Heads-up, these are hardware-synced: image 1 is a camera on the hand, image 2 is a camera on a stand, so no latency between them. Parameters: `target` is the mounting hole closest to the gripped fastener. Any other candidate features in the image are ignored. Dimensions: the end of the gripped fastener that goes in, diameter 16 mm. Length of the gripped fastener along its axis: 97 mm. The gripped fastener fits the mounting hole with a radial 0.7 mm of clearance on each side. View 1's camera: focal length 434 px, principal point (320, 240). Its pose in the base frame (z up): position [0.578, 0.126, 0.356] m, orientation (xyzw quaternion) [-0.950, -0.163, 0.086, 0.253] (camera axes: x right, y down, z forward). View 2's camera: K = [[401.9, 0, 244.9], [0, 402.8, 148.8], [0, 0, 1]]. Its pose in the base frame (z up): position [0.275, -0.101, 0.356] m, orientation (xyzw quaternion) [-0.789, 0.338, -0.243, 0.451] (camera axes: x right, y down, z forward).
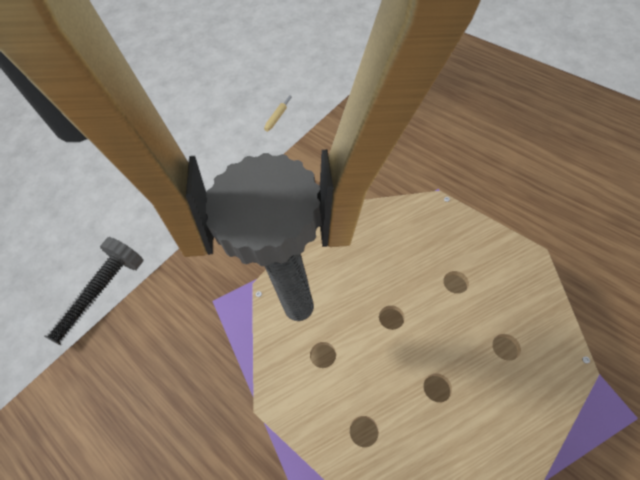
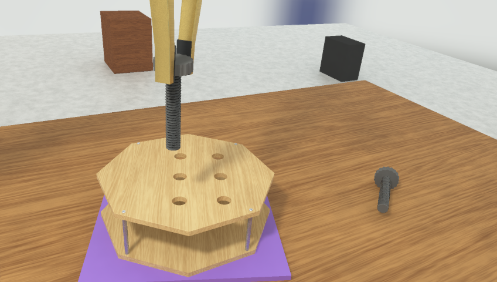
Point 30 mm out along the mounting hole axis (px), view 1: (319, 340)
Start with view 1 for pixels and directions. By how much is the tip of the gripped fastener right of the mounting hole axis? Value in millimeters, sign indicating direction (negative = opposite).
-5
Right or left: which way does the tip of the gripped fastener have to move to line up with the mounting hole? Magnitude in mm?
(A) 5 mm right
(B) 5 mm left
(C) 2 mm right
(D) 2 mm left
A
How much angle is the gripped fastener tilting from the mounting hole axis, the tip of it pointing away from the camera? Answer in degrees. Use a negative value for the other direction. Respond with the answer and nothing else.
1
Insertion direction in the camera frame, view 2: [-0.08, 0.88, 0.47]
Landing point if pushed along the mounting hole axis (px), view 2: (173, 203)
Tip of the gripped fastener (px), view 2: (173, 147)
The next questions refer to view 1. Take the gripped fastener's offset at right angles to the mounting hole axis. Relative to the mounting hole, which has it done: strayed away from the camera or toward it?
away
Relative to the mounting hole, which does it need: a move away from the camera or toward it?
toward
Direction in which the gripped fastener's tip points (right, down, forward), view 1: [0.09, 0.50, 0.86]
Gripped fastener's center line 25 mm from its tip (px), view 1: (292, 287)
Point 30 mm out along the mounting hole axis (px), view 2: (179, 179)
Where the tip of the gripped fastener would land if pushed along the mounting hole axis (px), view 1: (312, 349)
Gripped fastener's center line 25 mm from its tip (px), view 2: (173, 126)
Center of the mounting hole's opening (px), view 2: (179, 200)
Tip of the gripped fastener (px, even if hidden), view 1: (299, 307)
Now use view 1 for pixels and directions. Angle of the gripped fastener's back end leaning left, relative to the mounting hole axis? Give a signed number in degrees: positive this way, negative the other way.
0
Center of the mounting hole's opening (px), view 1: (323, 354)
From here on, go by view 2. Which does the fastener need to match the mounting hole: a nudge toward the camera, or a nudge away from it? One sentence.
It needs a nudge away from the camera.
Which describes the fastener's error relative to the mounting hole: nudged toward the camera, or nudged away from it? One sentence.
It's nudged toward the camera.
